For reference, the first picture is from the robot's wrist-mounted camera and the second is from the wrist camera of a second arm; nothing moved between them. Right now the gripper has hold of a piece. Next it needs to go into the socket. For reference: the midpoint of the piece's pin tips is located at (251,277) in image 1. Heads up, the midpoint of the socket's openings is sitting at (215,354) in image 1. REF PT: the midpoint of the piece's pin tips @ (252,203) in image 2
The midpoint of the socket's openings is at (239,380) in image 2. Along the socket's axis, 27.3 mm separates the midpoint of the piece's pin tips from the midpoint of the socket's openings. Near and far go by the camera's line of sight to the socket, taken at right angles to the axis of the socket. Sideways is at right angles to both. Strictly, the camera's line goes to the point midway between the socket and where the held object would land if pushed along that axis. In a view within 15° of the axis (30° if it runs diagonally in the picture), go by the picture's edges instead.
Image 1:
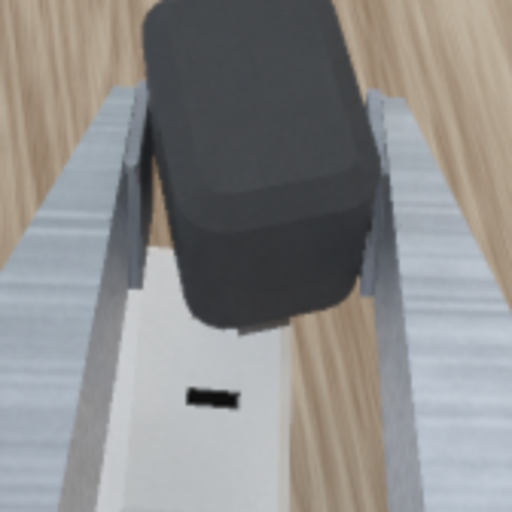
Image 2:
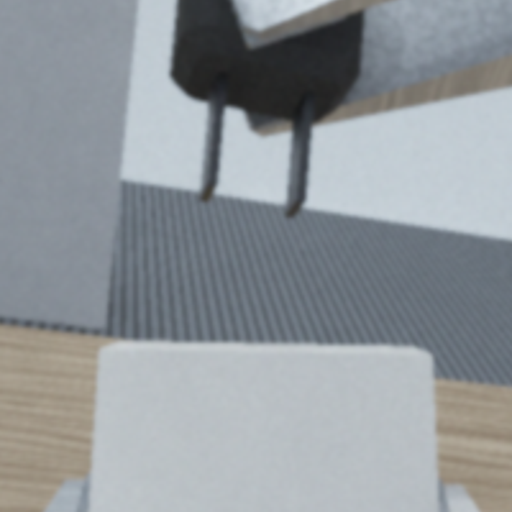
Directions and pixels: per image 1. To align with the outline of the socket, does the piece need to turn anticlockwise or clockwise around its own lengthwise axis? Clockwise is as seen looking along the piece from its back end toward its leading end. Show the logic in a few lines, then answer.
Across its leading end, its midline runs from (226,283) to (276,272)
Matched to the socket, that would run from (225,276) to (277,278)
So it's rolled about 14° anticlockwise
Answer: Clockwise
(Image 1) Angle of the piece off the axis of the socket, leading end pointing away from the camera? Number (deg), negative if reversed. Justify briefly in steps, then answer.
Leading end at (251,277)
30 mm back along its center line: (255,163)
If it were straight, that would be at (311,150)
The difference has a component of 32.4 px nearer to the camera
At about 8.18 px/mm, that's 32.4 / 8.18 = 4.0 mm
Its back end leans asin(4.0 / 30) = 8° that way, so its leading end points further from the camera
Answer: 8
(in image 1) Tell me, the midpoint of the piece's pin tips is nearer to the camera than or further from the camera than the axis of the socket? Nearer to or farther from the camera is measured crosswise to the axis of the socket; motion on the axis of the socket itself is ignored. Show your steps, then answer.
Image 1: leading end at (251,277), socket at (215,354)
Image 2: leading end at (252,203), socket at (239,380)
Let g be the gap along the axis, d the offset away from image 1's camera, and s the offset to the right in image 1
s ≈ 0.0 mm
In image 1 it looks 10.1 mm out along the axis: 0.42 g + 0.91 d = 10.1
In image 2 it looks 25.1 mm out along the axis: 0.91 g - 0.16 d - 0.39 s = 25.1
Solving: g = 27.3 mm, d = -1.5 mm
Answer: Nearer
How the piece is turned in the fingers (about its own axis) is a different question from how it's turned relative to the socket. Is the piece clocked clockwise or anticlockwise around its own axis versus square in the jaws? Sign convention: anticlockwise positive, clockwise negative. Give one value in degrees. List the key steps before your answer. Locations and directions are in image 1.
Across its leading end, its midline runs from (226,283) to (276,272)
Square in the fingers, that would run from (225,276) to (277,278)
So it's rolled about 14° anticlockwise
Answer: 14
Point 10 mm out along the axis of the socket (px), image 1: (229,325)
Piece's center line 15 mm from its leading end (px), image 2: (260,103)
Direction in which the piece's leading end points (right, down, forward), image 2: [-0.08, 0.99, -0.12]
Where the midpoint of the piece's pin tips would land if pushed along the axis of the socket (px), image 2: (249,379)
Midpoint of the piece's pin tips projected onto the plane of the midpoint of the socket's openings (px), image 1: (211,363)
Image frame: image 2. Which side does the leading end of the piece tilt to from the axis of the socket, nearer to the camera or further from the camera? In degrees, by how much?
11 deg further
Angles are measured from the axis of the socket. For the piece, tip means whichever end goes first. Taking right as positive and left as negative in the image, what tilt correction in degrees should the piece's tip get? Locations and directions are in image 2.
4°
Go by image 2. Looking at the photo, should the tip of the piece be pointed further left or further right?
It should be pointed further right.
